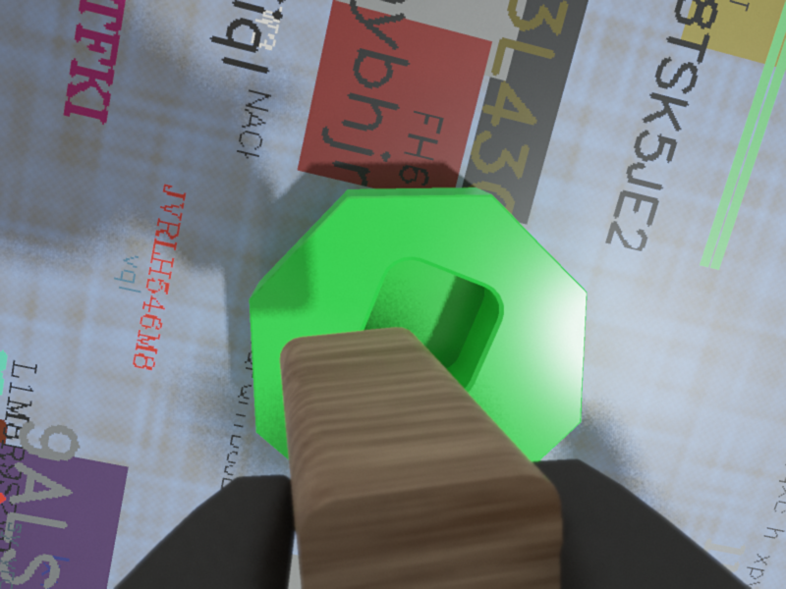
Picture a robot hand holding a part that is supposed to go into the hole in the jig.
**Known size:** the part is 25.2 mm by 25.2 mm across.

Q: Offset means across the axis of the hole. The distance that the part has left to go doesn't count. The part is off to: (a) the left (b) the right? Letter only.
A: a
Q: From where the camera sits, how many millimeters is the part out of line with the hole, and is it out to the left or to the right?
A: 18.8 mm, to the left
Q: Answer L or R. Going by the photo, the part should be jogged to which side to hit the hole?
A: R
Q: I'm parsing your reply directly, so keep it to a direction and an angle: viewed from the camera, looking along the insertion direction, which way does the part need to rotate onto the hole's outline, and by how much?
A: clockwise 25°
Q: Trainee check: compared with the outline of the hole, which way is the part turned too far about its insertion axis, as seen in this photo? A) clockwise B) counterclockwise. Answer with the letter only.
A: B
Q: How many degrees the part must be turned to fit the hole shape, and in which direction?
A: 25° clockwise
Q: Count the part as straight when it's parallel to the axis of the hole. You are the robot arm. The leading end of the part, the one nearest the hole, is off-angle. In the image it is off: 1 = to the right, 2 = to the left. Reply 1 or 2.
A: 2
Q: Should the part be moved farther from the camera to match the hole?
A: Yes
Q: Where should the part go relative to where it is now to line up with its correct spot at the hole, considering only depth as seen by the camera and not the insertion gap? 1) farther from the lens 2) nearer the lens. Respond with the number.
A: 1
